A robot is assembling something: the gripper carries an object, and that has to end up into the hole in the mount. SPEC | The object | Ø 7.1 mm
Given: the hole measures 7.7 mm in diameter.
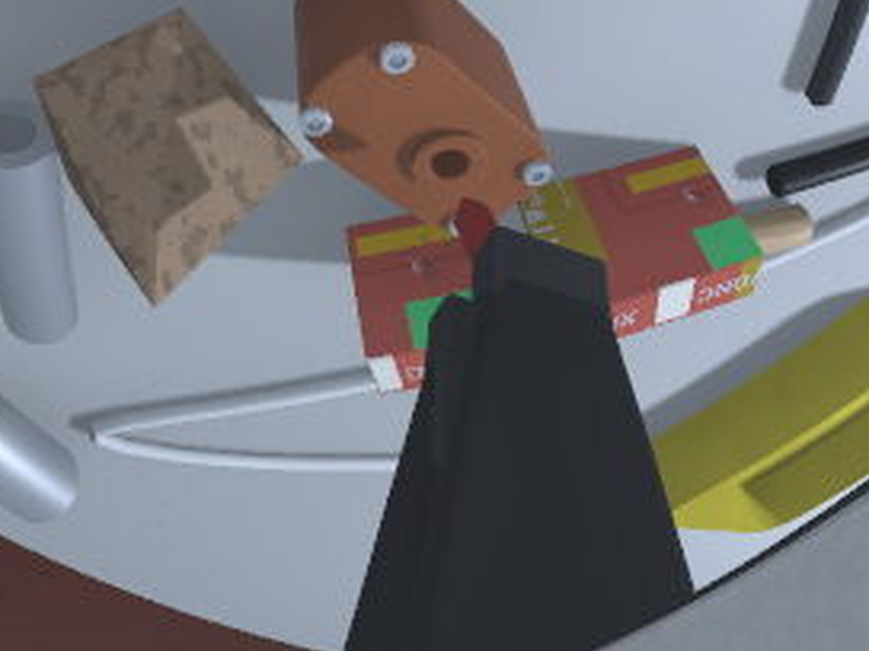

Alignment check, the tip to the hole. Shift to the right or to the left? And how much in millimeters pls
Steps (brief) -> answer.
Tip at [465, 202], hole at [449, 165]
Gap along the axis ≈ 9.6 mm
Pushed straight in, it lands at [454, 165]
Its miss has a component of 5.3 px to the right
Scale that way ≈ 5.28 px/mm
Offset = 5.3 / 5.28 = 1.0 mm
So: left, 1.0 mm
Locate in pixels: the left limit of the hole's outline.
[429, 170]
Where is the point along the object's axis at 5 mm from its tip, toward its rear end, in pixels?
[474, 221]
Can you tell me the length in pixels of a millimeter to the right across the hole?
5.3
